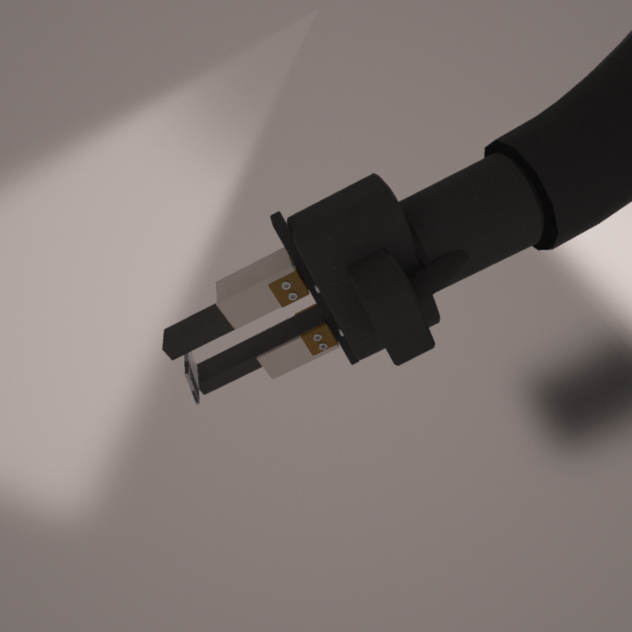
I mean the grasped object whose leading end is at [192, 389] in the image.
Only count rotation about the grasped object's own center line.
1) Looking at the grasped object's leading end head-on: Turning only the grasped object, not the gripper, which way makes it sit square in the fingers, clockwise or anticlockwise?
Anticlockwise

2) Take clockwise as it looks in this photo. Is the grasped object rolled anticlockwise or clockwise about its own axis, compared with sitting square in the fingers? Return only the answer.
Clockwise

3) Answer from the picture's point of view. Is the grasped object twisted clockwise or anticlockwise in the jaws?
Clockwise
